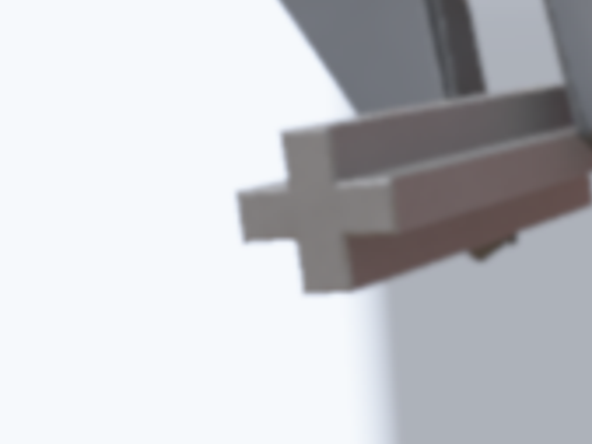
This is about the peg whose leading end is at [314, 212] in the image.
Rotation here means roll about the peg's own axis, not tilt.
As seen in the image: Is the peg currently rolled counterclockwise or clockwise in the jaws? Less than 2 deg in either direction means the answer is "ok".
Clockwise
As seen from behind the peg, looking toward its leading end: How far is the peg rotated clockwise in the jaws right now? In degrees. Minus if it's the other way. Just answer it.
-30
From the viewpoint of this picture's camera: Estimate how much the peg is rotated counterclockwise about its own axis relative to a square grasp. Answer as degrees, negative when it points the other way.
-30
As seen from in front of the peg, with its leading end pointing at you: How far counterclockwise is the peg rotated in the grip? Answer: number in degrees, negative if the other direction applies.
-30
